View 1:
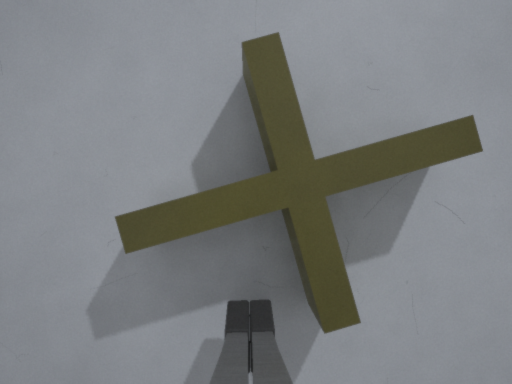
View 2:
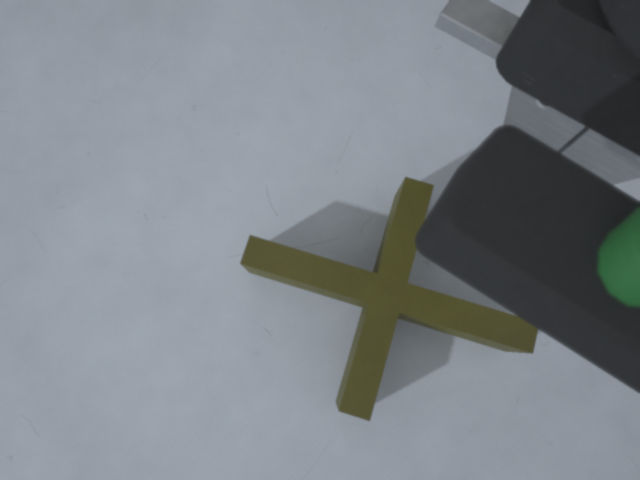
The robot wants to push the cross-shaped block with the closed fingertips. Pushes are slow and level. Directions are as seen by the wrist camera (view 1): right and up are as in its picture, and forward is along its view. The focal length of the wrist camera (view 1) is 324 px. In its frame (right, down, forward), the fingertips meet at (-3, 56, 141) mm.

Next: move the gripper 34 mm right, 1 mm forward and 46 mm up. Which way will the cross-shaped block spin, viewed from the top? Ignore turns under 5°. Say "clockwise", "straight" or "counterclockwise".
counterclockwise
